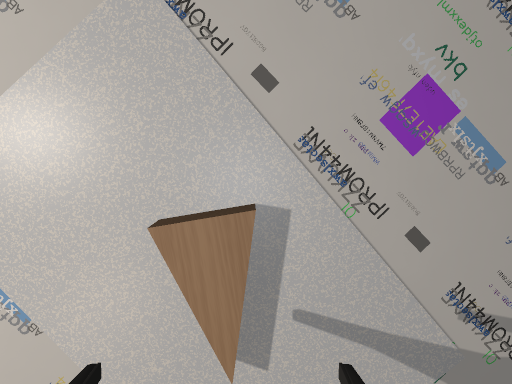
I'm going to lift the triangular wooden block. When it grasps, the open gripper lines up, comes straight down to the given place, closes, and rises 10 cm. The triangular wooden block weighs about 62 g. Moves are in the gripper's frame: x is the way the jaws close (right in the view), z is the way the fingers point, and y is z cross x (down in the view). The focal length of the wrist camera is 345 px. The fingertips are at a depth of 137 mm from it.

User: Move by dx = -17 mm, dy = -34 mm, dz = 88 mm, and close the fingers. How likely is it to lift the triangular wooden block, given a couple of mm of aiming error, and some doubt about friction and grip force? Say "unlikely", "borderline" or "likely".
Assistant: likely

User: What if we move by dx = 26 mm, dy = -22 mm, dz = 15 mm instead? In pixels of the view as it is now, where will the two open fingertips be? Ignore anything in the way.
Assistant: (176, 301) and (391, 302)

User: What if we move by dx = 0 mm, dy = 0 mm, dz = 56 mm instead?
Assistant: (144, 307) and (312, 308)
